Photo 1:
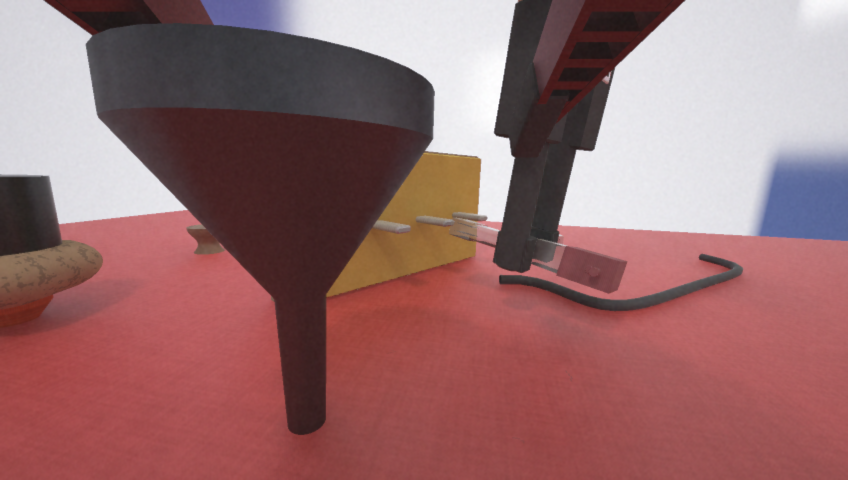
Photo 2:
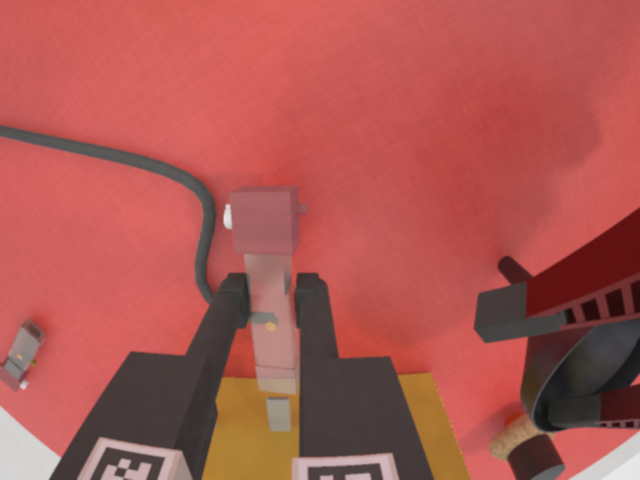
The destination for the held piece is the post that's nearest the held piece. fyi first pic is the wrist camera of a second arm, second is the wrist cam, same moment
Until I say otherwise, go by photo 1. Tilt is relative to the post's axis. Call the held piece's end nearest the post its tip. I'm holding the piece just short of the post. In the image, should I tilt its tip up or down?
Down
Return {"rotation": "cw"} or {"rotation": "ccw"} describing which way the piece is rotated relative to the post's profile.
{"rotation": "cw"}
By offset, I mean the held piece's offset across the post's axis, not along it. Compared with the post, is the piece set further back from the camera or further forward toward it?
Further forward
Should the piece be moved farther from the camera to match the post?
Yes
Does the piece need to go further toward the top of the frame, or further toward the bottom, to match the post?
Further toward the top
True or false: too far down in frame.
True
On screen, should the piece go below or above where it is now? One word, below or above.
above
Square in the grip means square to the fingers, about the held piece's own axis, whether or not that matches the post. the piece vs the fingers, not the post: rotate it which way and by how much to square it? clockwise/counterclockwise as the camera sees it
counterclockwise, 10.9°
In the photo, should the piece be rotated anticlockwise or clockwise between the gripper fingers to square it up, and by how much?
It should be rotated 10.9° anticlockwise between the fingers.
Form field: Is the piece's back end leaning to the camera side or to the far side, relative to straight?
The back end leans 3.1° to the far side.
